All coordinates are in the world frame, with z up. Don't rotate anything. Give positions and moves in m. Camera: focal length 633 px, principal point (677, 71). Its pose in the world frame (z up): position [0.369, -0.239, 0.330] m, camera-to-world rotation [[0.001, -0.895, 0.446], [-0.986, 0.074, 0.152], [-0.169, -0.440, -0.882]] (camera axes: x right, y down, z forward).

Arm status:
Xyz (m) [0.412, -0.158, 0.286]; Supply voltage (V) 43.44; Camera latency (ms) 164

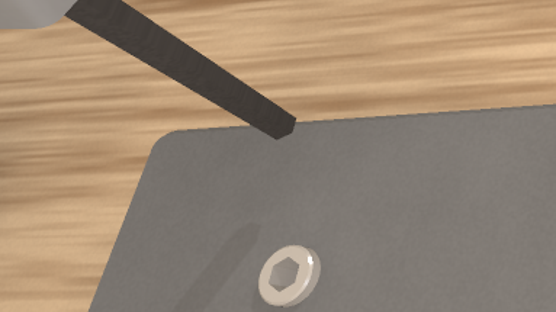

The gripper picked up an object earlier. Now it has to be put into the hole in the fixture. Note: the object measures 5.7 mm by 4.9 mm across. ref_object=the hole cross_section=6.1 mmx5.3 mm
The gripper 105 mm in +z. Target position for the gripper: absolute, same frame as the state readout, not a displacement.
[0.412, -0.158, 0.391]
